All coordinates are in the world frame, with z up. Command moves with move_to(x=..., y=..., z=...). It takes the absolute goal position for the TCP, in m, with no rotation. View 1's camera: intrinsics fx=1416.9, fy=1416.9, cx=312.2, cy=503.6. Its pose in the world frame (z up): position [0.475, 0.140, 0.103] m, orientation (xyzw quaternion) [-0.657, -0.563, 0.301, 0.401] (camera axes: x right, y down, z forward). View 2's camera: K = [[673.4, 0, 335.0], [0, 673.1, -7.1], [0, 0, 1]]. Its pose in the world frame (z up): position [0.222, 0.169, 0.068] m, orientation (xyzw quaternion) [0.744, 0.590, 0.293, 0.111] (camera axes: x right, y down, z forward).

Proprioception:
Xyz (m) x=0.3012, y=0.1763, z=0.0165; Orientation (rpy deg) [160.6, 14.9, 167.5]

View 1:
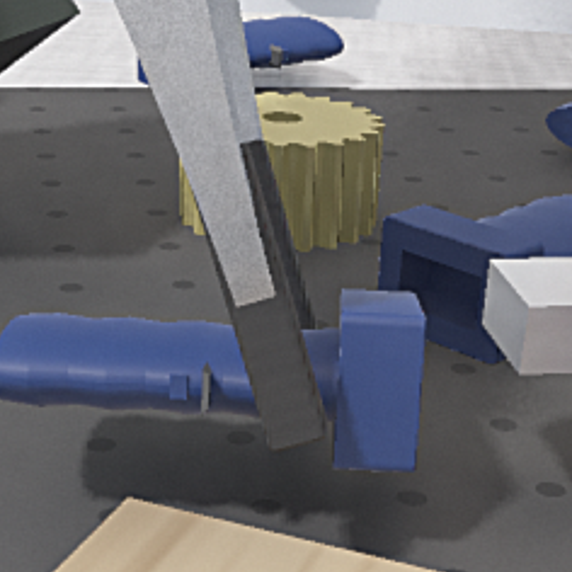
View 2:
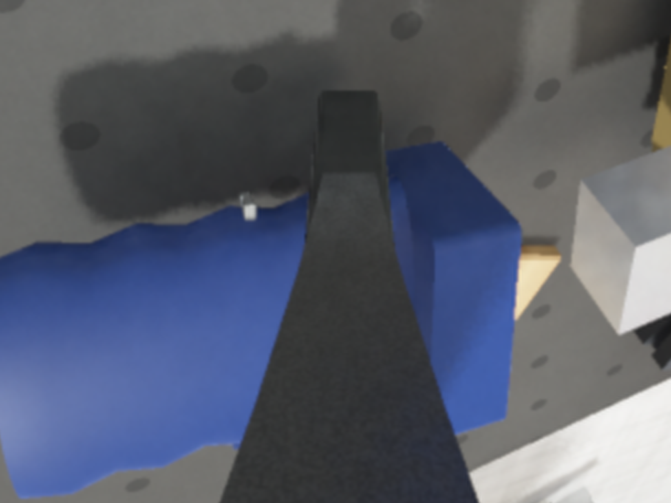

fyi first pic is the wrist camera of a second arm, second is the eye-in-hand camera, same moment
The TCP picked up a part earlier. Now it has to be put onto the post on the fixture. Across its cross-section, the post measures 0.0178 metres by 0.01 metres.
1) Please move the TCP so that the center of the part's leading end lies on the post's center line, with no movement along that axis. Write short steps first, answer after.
Now at x=0.3012, y=0.1763, z=0.0165
Move by x=-0.0048, y=0.0000, z=0.0071
x: 0.3012 - 0.0048 = 0.2964
y: 0.1763 + 0.0000 = 0.1763
z: 0.0165 + 0.0071 = 0.0236
So: move_to(x=0.2964, y=0.1763, z=0.0236)
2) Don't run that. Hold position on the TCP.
move_to(x=0.3012, y=0.1763, z=0.0165)
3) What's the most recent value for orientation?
[160.6, 14.9, 167.5]
